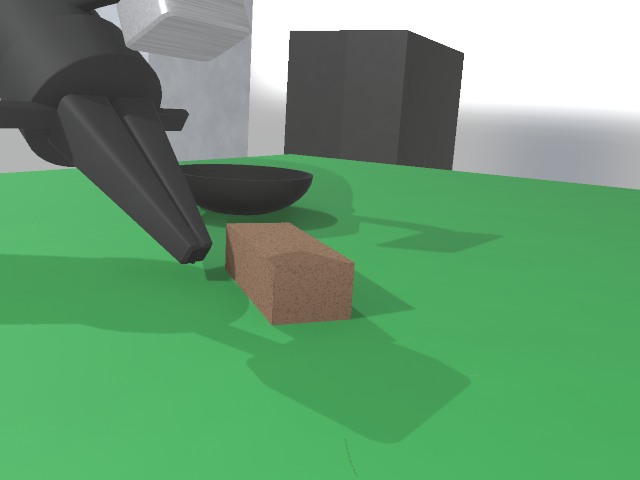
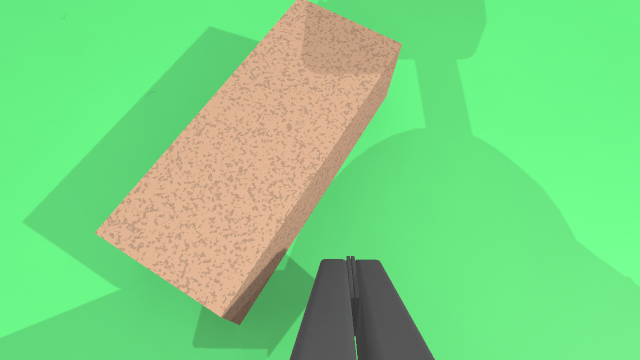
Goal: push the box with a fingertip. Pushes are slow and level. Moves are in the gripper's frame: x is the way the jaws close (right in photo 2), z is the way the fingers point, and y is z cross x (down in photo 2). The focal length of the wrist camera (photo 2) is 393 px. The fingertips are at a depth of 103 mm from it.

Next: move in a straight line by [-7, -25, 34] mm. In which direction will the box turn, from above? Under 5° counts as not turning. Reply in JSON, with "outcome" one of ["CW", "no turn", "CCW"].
{"outcome": "CCW"}

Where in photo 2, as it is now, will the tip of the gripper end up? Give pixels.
[324, 135]

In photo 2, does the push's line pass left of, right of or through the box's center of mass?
Right of it

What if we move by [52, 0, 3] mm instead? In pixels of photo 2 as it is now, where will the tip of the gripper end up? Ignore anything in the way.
[539, 271]

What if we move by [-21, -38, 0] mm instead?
[261, 137]

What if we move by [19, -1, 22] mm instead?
[405, 223]
